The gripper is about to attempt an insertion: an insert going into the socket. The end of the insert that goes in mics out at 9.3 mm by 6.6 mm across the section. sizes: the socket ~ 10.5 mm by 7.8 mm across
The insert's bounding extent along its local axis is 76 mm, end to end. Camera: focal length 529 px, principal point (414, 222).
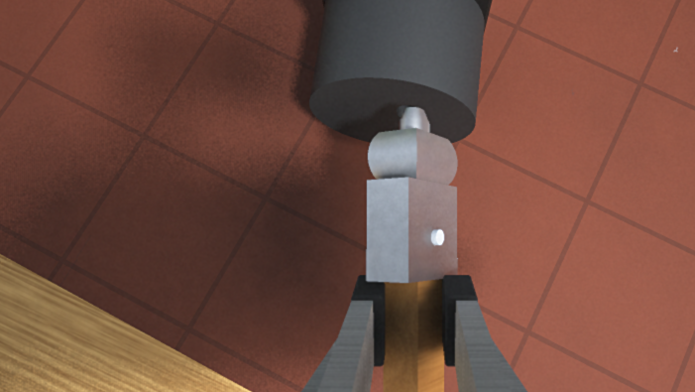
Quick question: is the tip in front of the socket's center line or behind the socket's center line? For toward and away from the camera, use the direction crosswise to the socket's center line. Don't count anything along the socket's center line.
in front

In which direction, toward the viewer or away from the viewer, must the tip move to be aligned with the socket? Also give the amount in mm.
20.6 mm away

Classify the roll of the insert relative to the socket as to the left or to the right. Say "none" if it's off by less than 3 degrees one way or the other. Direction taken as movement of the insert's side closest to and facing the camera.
left

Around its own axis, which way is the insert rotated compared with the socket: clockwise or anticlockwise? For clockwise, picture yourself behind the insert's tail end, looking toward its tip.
anticlockwise

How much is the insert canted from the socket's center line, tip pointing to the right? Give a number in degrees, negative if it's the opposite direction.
-7

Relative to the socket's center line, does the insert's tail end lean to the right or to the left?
right

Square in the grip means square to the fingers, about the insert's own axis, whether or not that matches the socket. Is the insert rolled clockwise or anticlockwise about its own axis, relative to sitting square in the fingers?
anticlockwise

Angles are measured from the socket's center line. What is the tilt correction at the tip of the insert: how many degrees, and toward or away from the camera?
10° away from the camera

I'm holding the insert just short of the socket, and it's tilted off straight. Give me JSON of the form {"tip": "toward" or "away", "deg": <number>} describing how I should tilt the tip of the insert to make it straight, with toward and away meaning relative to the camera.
{"tip": "away", "deg": 10}

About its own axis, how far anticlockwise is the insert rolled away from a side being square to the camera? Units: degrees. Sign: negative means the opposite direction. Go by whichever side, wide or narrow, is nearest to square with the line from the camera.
31

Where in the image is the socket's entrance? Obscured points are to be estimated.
(409, 112)

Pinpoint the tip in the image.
(414, 109)

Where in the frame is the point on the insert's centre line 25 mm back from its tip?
(414, 204)

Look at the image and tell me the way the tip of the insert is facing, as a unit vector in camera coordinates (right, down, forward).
[0.00, -1.00, 0.04]

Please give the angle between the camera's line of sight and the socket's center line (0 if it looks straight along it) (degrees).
66

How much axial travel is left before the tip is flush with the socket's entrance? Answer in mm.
8.0 mm

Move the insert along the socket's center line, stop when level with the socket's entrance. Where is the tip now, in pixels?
(417, 82)

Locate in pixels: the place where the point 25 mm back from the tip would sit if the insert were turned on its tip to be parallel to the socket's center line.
(403, 201)

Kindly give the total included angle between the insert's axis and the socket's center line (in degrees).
12
